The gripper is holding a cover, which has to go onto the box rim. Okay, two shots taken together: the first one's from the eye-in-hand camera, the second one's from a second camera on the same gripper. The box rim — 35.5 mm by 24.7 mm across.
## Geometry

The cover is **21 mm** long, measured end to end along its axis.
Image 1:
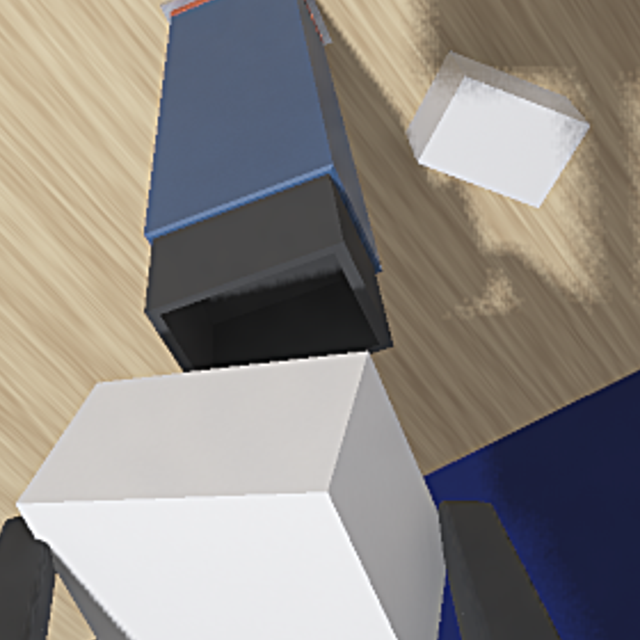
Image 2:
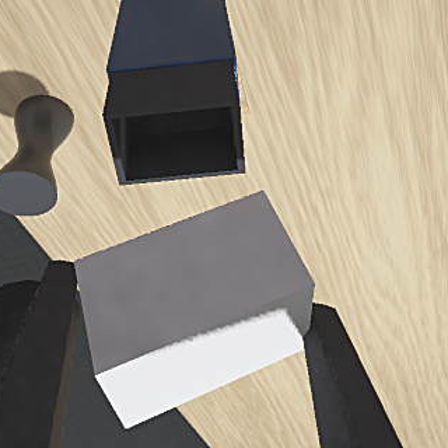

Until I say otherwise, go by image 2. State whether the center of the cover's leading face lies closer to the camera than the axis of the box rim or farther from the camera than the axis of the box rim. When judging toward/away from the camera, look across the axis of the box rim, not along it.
farther

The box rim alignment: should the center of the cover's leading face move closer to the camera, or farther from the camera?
closer
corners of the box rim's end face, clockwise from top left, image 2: (102, 115), (239, 100), (246, 173), (119, 185)
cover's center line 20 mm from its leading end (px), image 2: (213, 353)
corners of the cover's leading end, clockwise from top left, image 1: (98, 381), (368, 349), (450, 538), (184, 540)
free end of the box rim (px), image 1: (270, 329)
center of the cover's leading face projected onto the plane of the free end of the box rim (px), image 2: (178, 164)
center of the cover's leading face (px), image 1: (266, 456)

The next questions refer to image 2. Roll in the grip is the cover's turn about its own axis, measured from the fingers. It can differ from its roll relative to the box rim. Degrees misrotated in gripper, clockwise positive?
-22°

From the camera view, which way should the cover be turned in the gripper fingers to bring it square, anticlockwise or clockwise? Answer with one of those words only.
clockwise

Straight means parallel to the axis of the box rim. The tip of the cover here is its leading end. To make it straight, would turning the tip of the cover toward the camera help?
No
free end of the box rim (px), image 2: (176, 145)
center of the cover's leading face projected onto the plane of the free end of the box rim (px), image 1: (256, 301)
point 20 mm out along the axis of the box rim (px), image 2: (176, 202)
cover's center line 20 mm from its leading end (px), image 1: (214, 590)
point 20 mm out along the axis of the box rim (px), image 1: (278, 426)

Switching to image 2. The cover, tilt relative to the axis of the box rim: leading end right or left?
left

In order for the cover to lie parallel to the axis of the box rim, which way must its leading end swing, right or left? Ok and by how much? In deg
right, 18°
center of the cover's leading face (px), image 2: (179, 259)
